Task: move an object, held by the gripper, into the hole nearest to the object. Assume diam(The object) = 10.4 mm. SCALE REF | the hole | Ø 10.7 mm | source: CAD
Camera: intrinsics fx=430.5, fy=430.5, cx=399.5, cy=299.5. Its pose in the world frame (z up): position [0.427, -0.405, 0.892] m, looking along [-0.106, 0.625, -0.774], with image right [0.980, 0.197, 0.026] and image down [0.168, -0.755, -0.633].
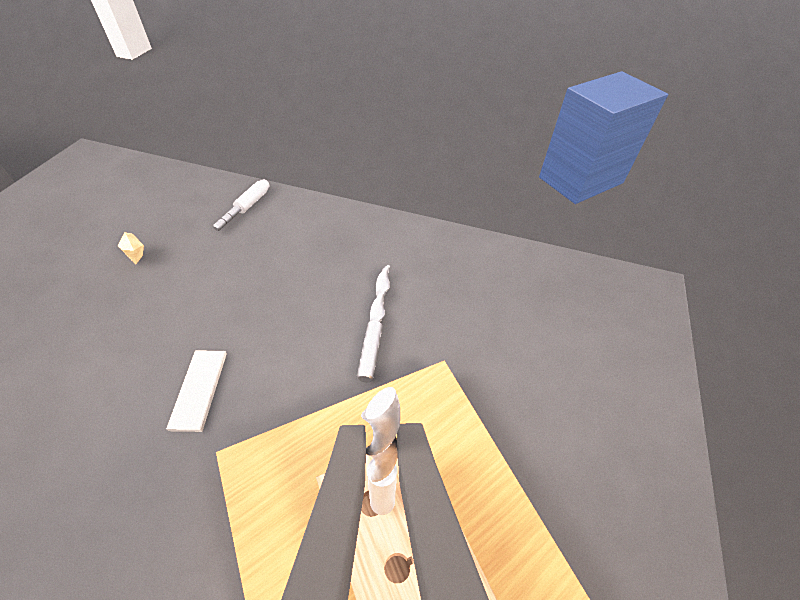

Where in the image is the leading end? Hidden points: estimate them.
(382, 502)
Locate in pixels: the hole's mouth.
(371, 503)
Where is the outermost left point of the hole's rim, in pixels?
(359, 502)
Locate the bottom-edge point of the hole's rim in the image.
(371, 516)
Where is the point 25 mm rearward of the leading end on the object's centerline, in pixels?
(382, 484)
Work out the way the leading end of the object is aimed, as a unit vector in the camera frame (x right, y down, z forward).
[-0.03, 0.63, 0.78]
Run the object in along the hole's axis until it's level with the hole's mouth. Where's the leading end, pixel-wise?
(382, 502)
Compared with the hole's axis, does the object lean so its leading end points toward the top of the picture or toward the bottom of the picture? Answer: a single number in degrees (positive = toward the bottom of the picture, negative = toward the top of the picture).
0
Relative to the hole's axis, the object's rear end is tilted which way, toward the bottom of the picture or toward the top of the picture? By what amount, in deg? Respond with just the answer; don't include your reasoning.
0°
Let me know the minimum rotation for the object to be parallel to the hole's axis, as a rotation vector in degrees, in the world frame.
[0, 0, 0]
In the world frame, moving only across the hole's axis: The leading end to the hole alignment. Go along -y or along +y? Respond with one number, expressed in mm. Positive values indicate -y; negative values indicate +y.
1.2
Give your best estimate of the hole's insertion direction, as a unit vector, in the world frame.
[0.00, 0.00, -1.00]
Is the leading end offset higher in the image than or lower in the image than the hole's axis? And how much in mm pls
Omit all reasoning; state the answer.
0.3 mm higher
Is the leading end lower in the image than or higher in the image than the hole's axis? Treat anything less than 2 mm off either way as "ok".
ok
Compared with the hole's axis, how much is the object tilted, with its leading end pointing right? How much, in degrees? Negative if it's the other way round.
0
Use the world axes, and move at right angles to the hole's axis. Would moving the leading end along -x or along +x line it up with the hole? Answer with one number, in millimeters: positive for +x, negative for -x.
-4.4
